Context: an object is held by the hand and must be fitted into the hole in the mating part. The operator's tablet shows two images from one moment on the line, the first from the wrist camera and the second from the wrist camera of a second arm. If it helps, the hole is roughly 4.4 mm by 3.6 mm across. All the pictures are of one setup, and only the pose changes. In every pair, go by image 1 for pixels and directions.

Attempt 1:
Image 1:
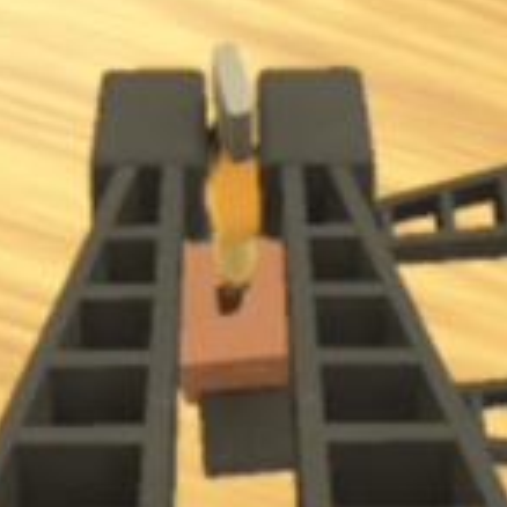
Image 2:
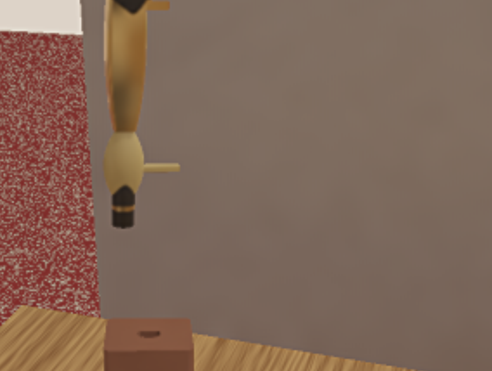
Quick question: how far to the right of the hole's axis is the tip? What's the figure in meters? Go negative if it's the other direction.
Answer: +0.001
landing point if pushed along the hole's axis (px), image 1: (244, 330)
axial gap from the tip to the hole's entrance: 0.021 m

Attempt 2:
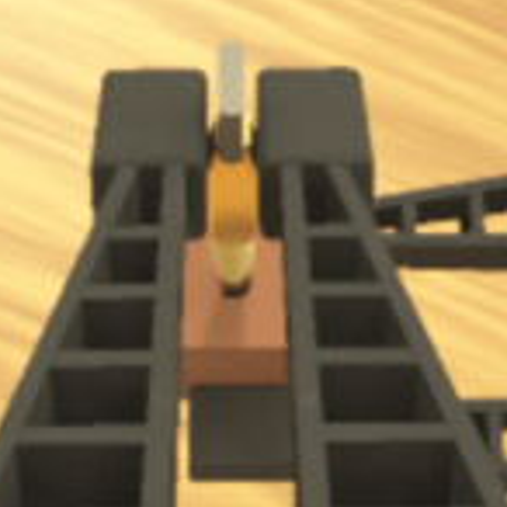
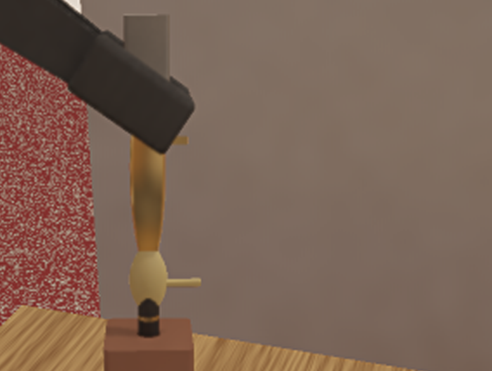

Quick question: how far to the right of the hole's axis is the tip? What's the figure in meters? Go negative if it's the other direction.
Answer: 0.000
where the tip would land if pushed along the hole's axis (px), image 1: (233, 281)
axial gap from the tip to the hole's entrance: 0.000 m

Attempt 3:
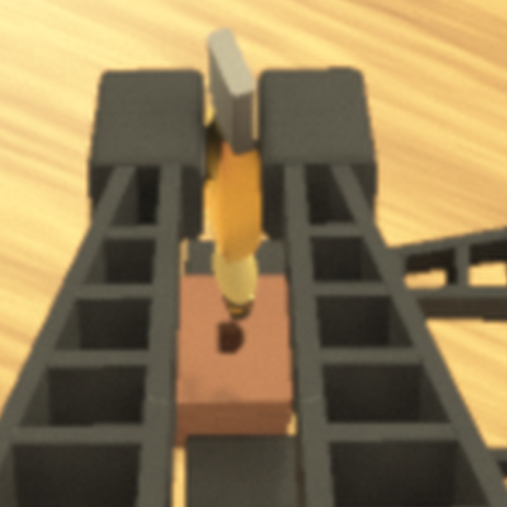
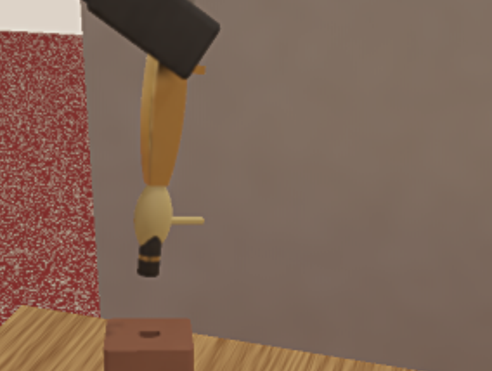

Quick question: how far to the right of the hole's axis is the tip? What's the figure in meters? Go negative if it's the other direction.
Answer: +0.001
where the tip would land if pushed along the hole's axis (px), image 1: (236, 338)
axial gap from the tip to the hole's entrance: 0.012 m
